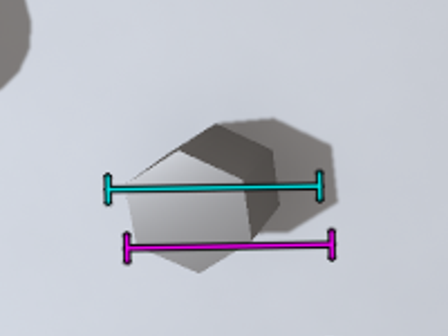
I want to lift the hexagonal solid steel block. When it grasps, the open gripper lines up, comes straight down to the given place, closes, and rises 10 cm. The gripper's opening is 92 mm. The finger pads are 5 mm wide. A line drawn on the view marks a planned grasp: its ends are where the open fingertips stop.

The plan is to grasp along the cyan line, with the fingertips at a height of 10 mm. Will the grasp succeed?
Yes
